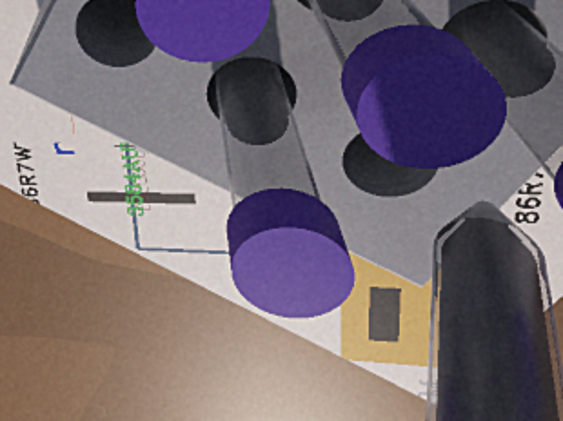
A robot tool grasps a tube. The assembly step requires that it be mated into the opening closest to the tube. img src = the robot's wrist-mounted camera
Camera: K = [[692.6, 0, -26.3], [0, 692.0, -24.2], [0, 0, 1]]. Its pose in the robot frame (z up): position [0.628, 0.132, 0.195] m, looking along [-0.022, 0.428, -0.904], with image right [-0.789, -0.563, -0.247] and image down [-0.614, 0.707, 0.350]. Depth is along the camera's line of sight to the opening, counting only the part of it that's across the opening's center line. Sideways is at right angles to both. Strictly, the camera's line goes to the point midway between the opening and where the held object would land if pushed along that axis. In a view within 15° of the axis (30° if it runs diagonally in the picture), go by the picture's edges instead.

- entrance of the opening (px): [389, 161]
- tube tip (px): [485, 210]
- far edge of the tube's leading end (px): [489, 219]
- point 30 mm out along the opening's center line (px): [452, 287]
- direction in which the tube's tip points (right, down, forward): [0.54, -0.32, 0.78]
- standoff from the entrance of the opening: 24.1 mm
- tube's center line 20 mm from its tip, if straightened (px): [557, 322]
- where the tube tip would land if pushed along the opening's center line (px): [427, 119]
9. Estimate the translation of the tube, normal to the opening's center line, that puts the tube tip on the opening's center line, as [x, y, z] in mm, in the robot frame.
[-2.2, 10.0, 0.0]
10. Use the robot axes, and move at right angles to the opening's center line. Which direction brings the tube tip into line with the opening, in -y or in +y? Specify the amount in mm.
10.0 mm +y
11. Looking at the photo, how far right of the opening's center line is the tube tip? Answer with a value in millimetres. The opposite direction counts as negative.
8.7
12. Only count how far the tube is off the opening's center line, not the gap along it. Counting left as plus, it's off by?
-8.7 mm
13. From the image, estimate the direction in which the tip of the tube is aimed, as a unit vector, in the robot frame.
[-0.25, -0.20, -0.95]
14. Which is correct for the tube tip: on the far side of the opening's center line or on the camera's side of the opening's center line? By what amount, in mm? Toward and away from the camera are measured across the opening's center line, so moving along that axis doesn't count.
5.5 mm to the camera's side
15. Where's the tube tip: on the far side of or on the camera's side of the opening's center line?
camera's side
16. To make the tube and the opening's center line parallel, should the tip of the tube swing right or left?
left
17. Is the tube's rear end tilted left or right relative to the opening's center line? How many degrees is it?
16° left
